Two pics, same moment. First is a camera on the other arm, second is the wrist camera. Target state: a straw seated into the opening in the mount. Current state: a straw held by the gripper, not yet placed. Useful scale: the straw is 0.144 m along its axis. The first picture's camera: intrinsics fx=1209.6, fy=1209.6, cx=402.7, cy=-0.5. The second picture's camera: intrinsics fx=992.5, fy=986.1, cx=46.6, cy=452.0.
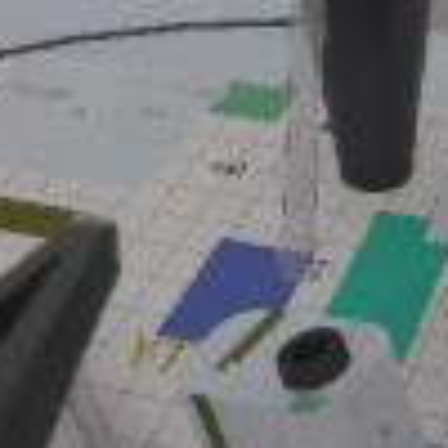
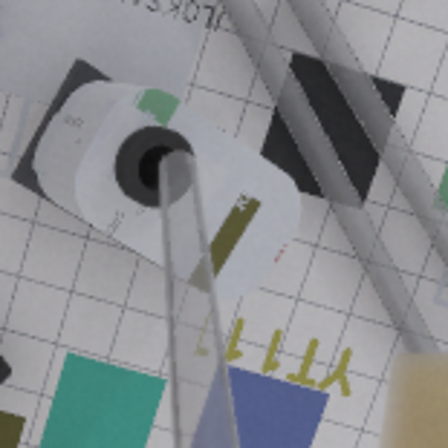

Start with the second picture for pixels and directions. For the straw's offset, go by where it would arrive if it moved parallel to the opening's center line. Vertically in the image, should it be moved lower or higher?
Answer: Lower

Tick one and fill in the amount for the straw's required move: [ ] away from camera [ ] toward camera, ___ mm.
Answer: Away from camera, 4.8 mm

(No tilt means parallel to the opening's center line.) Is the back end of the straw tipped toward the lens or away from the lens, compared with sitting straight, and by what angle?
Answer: Toward the lens, 15°

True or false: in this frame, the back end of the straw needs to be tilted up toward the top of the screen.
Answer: True
